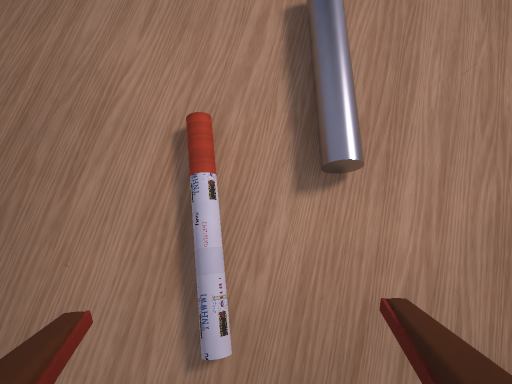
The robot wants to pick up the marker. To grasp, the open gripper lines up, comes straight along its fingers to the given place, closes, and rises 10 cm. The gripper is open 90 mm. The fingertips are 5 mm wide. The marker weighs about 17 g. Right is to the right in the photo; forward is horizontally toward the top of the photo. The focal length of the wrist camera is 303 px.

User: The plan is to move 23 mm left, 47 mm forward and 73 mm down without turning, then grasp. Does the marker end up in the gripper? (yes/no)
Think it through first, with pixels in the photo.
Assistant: Open fingertips: [128, 213] and [282, 207]
Their height above the table: 11 mm
Way in: clear.
The fingers overlap it by 8 mm from their tips.
Width at the pads: 14 mm
Once gripped, the pads press on it about 15° from head-on.
Weight: about 17 g
Center of mass: [206, 224]
The pads can hold that.
Answer: yes
